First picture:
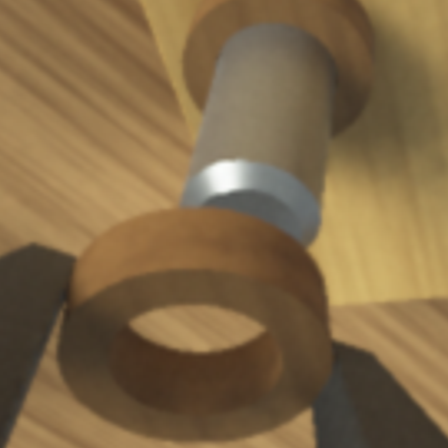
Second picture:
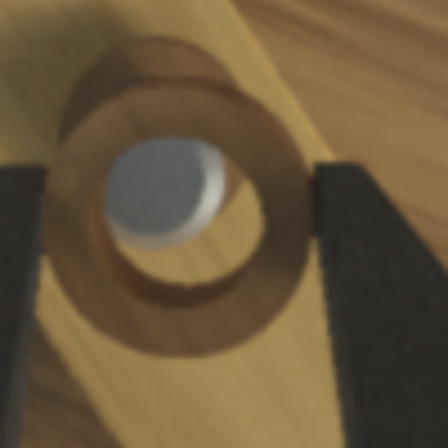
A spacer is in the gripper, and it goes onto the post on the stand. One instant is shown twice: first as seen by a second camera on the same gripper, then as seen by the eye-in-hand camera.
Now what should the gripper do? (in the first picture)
Tilt the spacer's tail end 7.6° left, pivoting on its leading end. Shift the spacer 3.5 mm right. Then push it straight on.
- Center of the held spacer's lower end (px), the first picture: (198, 298)
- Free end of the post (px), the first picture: (247, 228)
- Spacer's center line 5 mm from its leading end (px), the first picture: (196, 339)
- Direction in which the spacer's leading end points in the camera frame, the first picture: [0.01, -0.61, 0.79]
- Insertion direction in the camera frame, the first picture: [0.14, -0.60, 0.78]
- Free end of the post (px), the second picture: (151, 181)
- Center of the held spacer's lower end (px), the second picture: (185, 202)
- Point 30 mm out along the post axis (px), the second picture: (144, 249)
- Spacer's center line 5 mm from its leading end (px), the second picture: (178, 215)
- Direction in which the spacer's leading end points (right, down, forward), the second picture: [0.13, -0.04, 0.99]
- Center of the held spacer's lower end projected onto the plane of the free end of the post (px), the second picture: (184, 180)
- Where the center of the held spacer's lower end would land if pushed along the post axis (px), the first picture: (216, 219)
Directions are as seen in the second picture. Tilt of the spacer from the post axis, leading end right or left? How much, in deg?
Right, 7.3°
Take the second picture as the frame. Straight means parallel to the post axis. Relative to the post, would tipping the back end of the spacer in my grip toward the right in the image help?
Yes
